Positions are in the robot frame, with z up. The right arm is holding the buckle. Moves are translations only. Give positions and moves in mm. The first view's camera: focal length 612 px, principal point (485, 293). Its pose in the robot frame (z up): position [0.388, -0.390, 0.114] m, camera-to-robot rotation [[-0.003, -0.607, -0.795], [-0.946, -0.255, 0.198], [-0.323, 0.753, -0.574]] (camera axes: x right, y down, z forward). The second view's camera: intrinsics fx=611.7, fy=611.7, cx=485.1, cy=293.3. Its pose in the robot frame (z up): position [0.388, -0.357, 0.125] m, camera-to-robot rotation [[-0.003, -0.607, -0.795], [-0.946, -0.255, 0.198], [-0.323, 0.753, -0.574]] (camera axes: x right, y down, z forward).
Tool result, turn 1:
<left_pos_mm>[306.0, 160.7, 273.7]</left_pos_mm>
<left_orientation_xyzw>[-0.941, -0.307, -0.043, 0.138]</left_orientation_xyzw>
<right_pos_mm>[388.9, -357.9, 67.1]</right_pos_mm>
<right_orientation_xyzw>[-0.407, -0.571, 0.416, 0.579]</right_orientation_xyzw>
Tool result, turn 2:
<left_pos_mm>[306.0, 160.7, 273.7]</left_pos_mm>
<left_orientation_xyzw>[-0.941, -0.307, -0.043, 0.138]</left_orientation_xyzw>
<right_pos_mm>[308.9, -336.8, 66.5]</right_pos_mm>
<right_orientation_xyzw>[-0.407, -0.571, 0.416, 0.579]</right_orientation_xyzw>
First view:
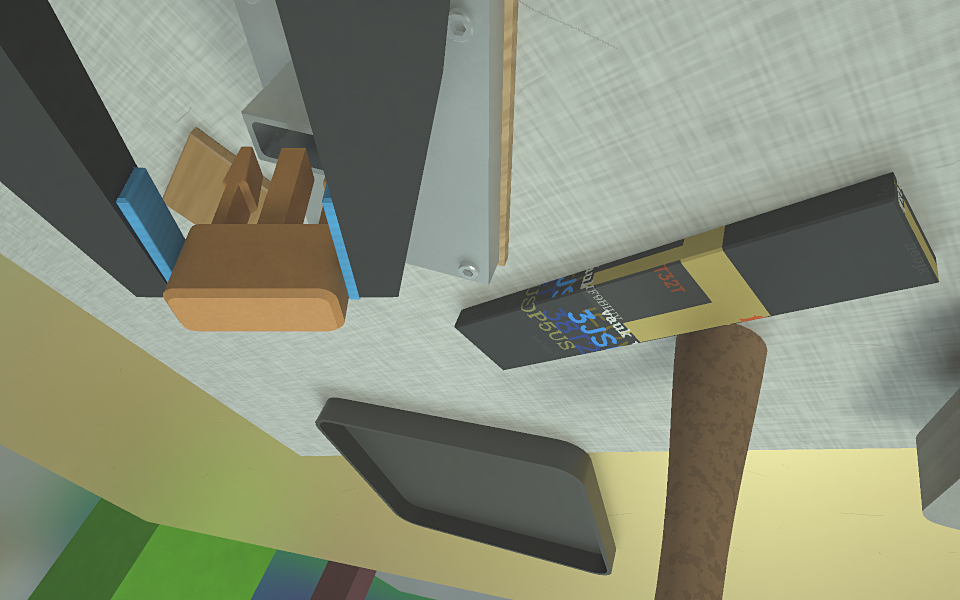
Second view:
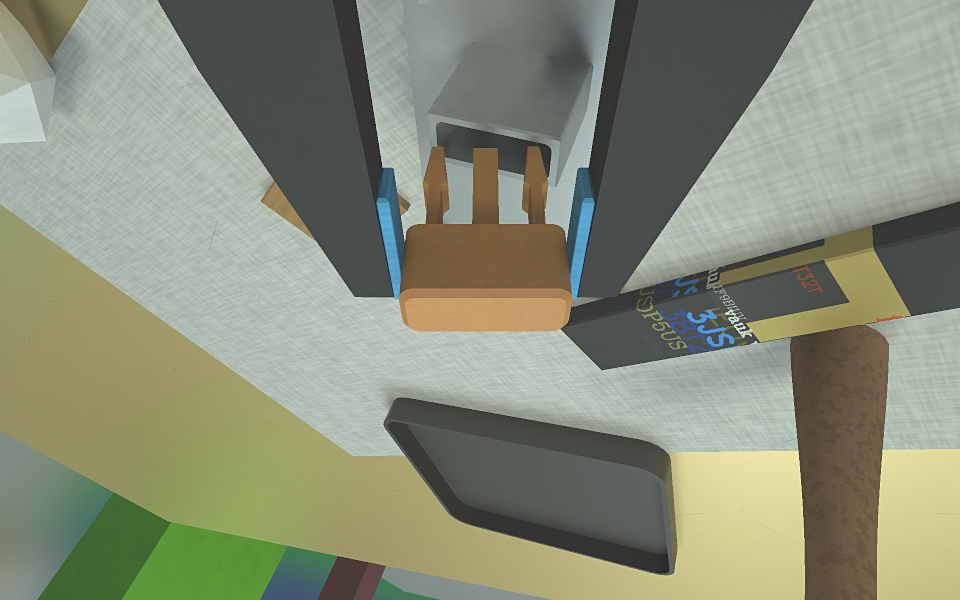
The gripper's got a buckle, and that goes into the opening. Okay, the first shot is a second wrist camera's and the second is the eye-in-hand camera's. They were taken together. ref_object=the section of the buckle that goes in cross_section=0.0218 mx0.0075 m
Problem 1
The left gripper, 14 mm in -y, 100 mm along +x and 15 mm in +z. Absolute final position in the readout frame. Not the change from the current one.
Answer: [406.0, 146.7, 288.7]
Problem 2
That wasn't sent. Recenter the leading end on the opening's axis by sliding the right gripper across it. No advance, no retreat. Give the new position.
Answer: [309.1, -337.0, 66.5]
